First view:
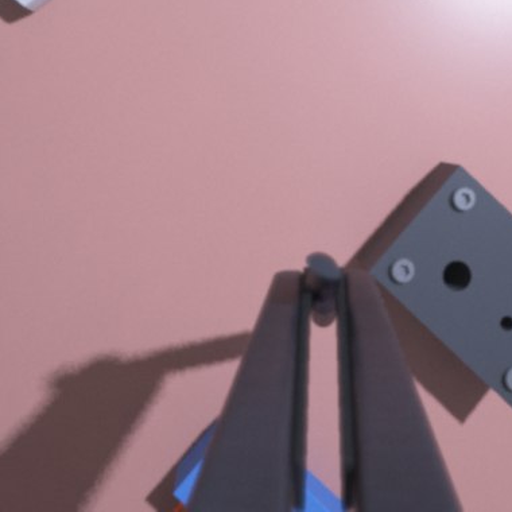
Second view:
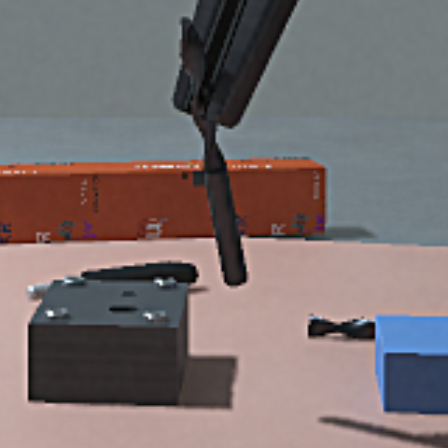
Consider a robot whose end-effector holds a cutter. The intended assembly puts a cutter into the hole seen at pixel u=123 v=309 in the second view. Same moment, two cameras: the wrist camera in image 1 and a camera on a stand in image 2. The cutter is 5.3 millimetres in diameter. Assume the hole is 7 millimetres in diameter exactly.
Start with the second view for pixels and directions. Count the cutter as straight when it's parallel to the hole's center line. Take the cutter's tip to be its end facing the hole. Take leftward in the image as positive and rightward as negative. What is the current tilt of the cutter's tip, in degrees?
-11°

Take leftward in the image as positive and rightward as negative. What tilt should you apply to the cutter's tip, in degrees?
11°

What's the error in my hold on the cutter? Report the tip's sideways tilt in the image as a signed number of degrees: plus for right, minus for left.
11°

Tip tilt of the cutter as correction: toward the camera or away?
As correction, the tip should be tilted 18° toward the camera.

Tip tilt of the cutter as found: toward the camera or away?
As found, the tip is tilted 18° away from the camera.

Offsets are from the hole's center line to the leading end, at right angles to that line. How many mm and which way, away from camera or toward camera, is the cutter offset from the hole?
22 mm toward the camera.

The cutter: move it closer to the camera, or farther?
Farther

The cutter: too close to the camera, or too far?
Too close

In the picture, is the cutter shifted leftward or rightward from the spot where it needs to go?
It's shifted rightward.

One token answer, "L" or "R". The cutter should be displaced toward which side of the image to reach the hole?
L
